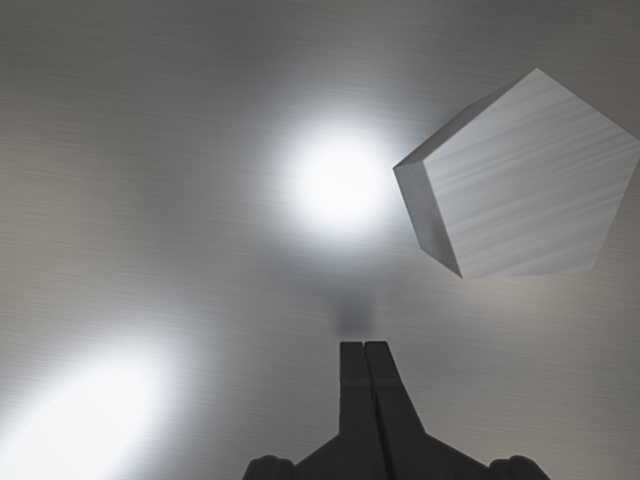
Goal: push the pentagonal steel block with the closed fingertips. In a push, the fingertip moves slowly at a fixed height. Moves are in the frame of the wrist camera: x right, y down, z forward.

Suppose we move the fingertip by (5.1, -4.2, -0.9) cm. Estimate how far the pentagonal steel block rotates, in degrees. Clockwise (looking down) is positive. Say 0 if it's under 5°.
-24
